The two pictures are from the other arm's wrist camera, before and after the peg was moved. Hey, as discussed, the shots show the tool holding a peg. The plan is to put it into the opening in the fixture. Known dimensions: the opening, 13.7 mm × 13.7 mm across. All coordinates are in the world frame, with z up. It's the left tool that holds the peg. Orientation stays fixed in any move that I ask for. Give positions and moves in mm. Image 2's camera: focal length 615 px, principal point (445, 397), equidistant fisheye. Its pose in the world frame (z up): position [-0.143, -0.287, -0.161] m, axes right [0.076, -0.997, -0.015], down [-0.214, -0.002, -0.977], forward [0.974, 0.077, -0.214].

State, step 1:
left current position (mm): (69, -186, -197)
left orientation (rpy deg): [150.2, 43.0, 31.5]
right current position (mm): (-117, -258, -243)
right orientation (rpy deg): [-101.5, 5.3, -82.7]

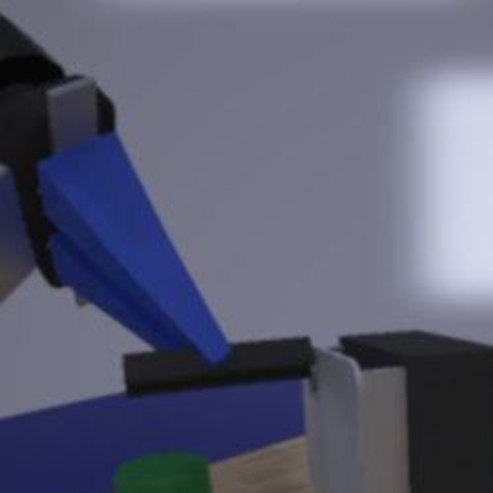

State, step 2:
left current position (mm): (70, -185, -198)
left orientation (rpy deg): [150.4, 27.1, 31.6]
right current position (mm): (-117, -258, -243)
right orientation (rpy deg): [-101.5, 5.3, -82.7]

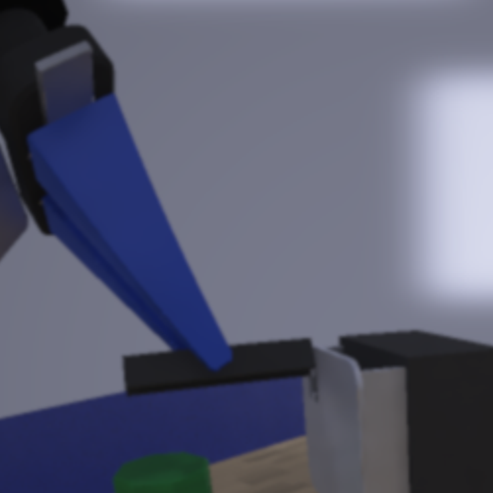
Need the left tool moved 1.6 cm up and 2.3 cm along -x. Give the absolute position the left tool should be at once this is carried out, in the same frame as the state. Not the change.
(47, -185, -182)
